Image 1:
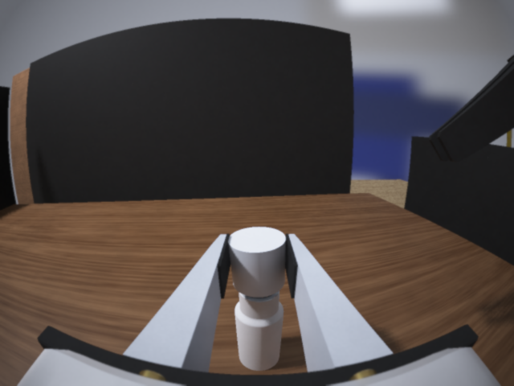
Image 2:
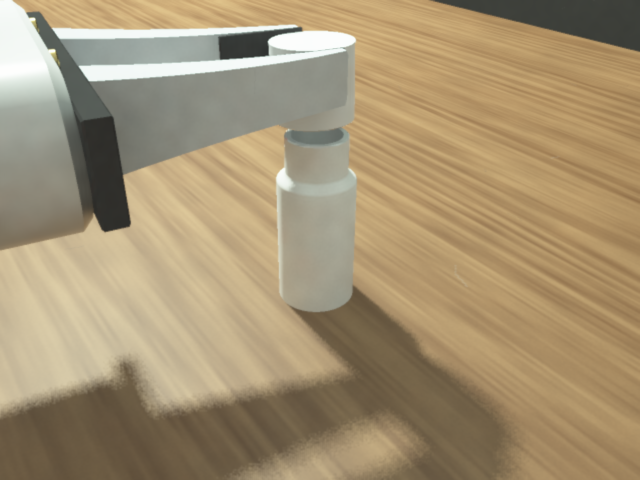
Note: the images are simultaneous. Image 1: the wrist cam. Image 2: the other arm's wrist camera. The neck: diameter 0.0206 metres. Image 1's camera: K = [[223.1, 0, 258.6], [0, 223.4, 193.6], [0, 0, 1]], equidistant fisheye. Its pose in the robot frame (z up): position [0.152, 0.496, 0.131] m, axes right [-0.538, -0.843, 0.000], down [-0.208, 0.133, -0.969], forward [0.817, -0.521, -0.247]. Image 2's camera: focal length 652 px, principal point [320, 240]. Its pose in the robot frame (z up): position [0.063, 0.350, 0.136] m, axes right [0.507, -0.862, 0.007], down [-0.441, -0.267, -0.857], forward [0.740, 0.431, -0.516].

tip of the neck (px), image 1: [259, 288]
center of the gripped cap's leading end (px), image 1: [258, 280]
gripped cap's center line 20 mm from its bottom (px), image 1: [257, 245]
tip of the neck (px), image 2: [316, 134]
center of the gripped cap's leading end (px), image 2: [313, 117]
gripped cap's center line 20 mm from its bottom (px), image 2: [312, 52]
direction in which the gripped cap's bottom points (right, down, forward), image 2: [0.02, 0.87, 0.49]
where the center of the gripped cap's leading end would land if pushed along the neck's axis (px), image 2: [313, 134]
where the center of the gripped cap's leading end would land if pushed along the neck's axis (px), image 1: [258, 289]

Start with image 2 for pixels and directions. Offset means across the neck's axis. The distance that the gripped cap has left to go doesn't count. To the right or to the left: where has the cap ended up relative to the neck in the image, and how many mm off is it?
To the left, 1 mm

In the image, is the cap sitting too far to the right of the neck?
No

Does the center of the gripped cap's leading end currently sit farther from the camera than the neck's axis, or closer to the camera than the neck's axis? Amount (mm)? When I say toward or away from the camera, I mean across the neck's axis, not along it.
0 mm

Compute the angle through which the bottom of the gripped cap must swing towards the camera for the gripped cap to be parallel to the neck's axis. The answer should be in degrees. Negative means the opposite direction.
-2

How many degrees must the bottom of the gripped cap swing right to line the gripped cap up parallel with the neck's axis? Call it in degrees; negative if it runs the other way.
-1
